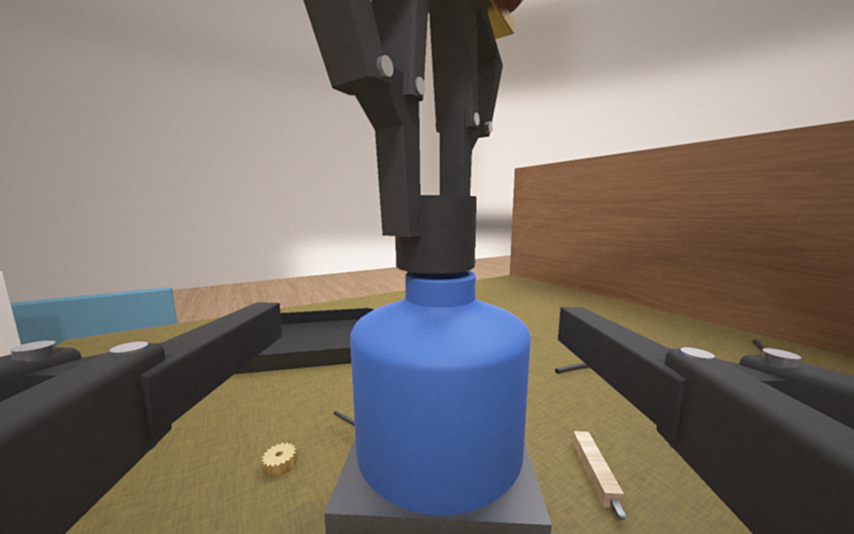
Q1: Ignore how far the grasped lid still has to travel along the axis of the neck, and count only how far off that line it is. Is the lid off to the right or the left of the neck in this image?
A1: The left
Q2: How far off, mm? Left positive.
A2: 1.9 mm
